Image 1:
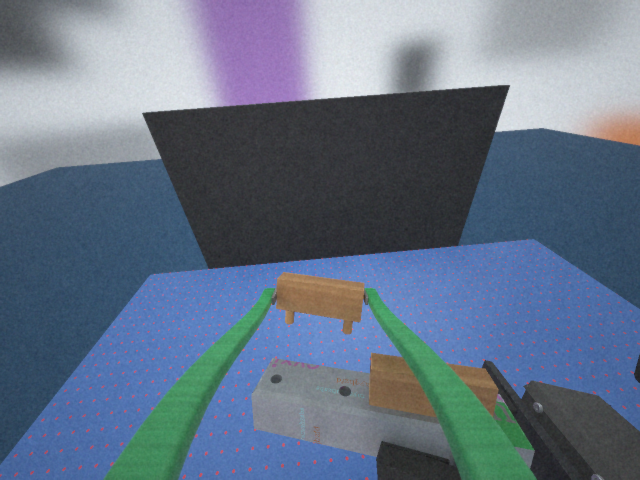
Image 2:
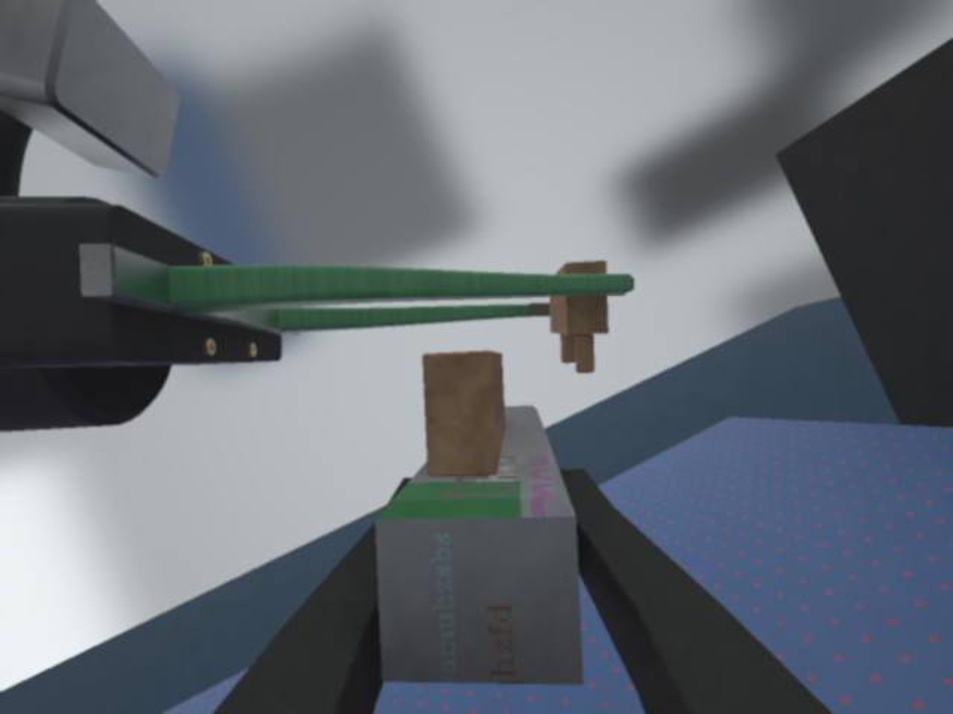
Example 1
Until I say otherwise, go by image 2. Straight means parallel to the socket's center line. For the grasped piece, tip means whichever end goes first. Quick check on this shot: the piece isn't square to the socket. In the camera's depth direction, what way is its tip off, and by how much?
Away from the camera, 4°
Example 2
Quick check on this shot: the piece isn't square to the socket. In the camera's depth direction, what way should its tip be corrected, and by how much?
Toward the camera, 4°
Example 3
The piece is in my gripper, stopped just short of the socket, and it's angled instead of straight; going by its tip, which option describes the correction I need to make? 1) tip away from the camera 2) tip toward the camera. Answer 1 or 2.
2
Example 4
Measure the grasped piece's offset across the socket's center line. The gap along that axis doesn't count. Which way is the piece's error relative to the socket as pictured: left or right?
Right
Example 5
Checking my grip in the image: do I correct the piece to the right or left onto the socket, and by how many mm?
Left, 30.6 mm
